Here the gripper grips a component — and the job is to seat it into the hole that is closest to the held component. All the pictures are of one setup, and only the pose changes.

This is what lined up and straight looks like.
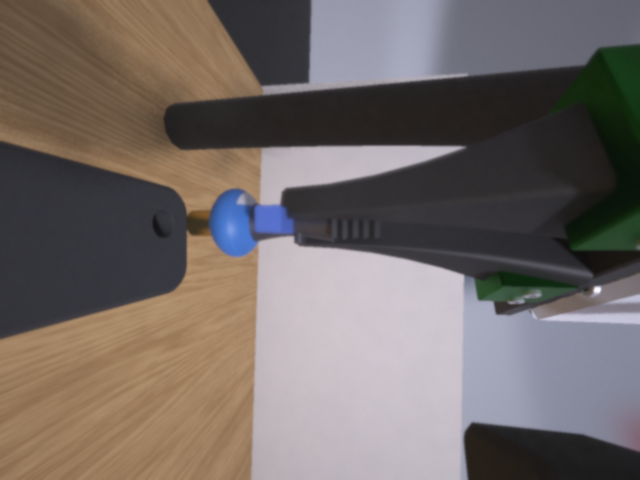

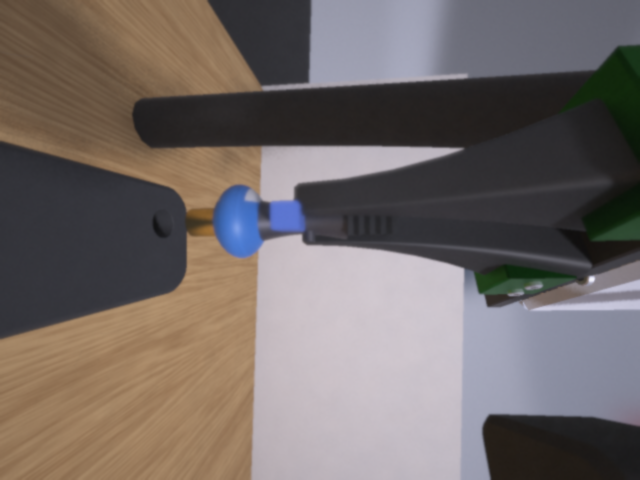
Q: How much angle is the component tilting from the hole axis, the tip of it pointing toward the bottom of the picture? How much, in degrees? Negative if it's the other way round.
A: 0.9

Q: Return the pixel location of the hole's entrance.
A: (163, 223)

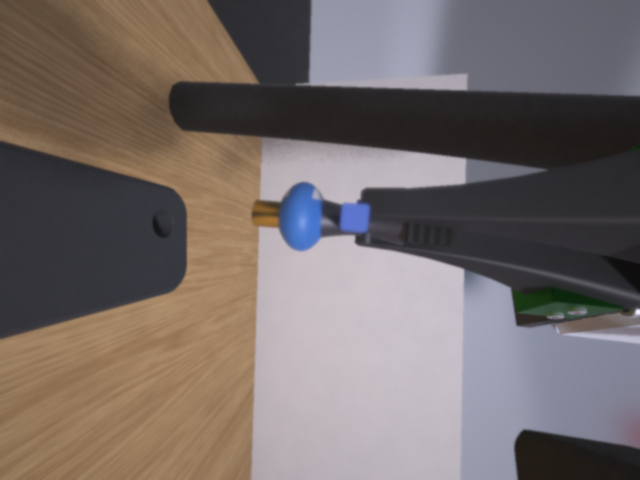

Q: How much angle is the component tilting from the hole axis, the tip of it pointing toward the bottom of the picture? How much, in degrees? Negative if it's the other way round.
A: -5.6

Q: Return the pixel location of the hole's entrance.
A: (163, 223)

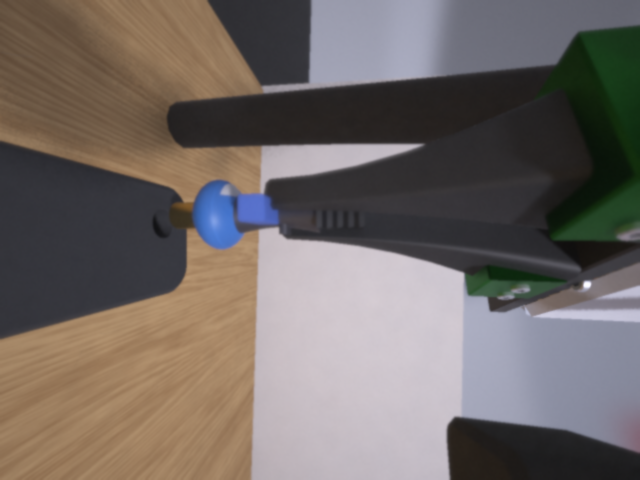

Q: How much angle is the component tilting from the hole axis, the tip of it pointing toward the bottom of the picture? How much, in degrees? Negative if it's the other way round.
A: 0.5

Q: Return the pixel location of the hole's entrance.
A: (163, 223)
